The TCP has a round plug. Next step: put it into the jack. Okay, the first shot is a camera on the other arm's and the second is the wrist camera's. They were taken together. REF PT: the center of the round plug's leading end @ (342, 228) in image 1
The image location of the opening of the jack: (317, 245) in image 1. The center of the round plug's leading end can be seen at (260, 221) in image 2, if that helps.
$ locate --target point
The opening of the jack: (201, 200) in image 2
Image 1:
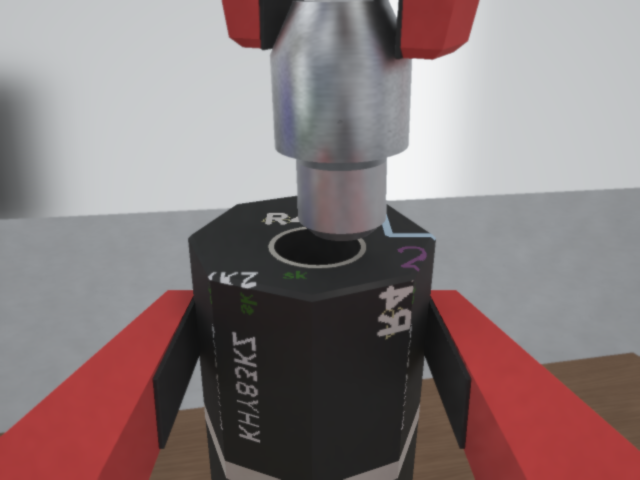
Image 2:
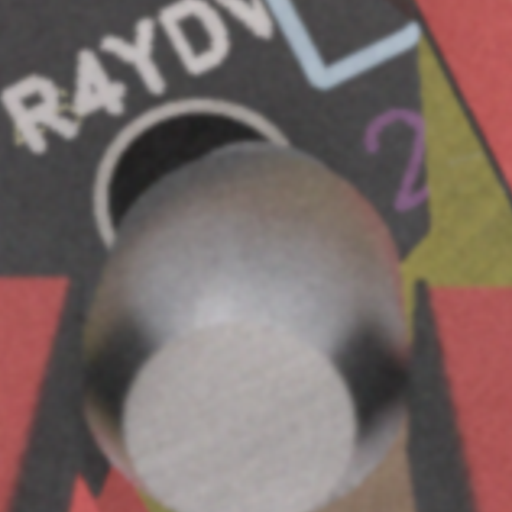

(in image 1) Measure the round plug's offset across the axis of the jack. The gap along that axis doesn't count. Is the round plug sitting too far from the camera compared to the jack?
No

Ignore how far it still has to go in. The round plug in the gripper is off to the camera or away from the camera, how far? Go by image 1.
To the camera, 2.1 mm.

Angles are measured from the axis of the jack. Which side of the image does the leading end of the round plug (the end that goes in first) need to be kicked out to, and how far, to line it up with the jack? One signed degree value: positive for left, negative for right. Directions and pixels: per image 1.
2°

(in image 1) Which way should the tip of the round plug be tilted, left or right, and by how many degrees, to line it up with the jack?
Left, 2 degrees
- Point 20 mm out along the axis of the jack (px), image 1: (317, 128)
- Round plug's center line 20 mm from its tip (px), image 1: (341, 104)
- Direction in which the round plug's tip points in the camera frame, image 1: [0.03, 0.92, 0.40]
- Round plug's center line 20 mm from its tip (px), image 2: (249, 327)
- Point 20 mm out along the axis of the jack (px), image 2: (191, 301)
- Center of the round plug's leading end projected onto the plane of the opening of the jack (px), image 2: (260, 202)
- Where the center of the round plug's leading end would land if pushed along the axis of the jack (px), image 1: (341, 251)

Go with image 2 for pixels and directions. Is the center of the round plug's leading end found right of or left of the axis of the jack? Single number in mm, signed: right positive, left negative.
4.6

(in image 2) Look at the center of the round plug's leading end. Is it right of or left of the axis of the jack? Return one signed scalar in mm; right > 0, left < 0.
4.6
